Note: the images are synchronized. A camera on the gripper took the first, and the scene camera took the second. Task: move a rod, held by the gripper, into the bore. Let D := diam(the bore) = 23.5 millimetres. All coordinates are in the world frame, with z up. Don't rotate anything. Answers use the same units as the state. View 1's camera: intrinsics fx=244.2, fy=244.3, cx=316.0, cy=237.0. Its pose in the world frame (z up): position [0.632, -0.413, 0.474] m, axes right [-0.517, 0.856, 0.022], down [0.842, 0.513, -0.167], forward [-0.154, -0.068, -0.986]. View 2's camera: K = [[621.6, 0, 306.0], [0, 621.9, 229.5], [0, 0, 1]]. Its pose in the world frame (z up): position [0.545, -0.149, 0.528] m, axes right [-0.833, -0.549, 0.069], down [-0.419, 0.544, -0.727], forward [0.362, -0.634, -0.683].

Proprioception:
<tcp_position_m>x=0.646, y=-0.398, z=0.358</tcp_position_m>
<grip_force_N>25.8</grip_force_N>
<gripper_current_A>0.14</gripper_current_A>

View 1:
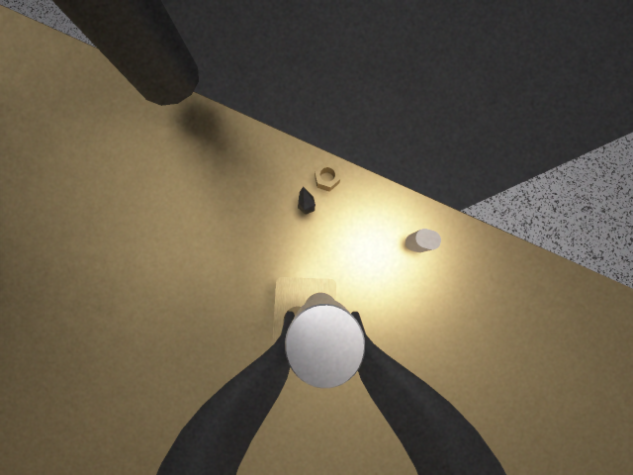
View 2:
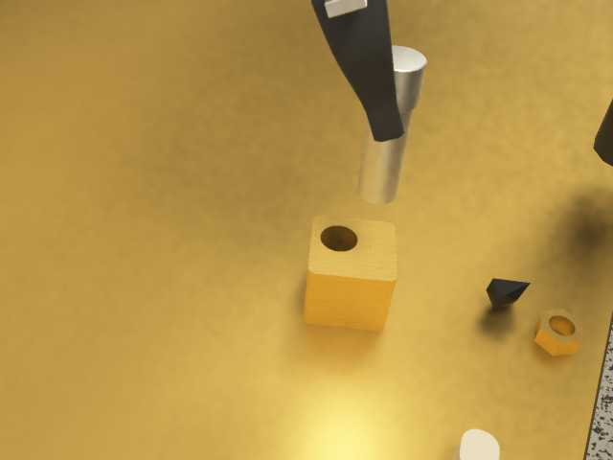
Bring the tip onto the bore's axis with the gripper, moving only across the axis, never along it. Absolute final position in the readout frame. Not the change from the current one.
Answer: x=0.668, y=-0.405, z=0.358
